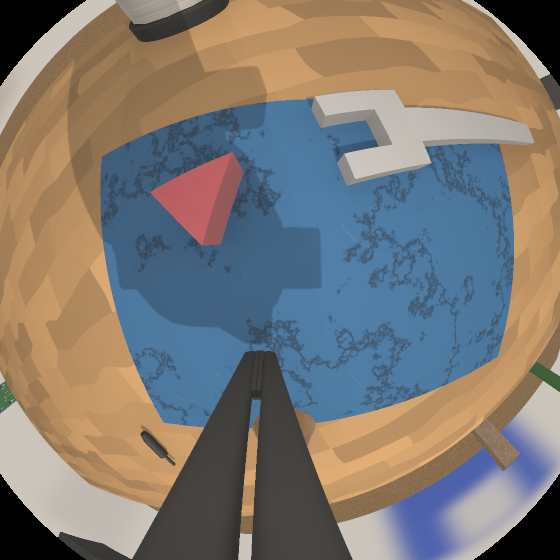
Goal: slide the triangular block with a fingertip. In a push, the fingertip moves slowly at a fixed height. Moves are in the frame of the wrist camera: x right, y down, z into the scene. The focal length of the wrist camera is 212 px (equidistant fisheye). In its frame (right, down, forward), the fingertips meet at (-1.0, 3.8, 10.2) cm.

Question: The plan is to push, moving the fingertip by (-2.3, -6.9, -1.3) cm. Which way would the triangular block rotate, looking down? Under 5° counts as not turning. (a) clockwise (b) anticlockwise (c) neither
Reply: a

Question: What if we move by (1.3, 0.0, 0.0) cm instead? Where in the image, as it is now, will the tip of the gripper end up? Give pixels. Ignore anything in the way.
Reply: (285, 355)
